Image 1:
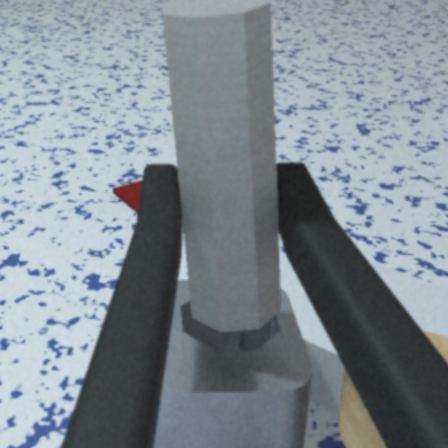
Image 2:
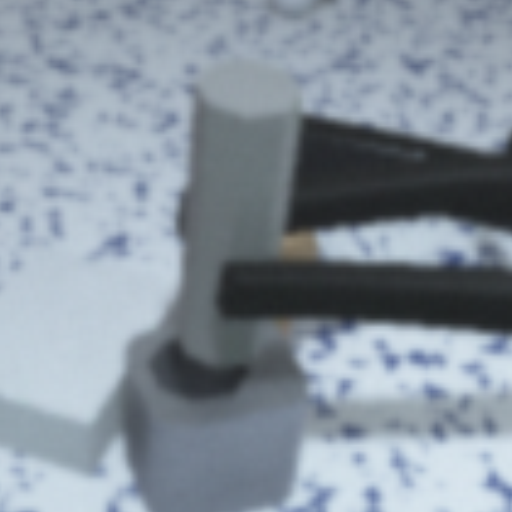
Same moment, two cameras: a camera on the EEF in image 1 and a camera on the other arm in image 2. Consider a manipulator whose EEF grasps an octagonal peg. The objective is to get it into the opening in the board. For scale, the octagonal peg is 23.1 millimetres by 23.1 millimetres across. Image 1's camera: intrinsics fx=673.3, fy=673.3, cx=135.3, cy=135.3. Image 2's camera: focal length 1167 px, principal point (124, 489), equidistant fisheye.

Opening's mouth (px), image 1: (229, 318)
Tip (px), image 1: (234, 302)
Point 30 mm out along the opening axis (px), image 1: (233, 224)
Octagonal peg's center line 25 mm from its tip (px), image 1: (228, 220)
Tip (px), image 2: (221, 334)
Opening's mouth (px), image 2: (198, 366)
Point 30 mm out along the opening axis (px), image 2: (203, 279)
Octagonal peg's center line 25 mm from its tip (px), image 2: (229, 266)
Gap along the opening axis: 9.9 mm
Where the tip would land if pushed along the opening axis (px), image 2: (219, 362)
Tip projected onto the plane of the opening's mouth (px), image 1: (232, 332)
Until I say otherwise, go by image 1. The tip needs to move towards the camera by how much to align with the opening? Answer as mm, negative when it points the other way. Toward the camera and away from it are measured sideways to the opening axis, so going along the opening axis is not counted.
-6.0
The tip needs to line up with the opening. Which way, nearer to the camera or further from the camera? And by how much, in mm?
6.0 mm further
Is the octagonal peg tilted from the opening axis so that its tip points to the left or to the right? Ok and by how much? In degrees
5° right
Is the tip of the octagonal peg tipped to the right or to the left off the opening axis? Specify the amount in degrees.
5° right
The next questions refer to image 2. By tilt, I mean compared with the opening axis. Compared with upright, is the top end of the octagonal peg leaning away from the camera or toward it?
toward
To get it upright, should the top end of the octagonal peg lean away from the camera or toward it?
away
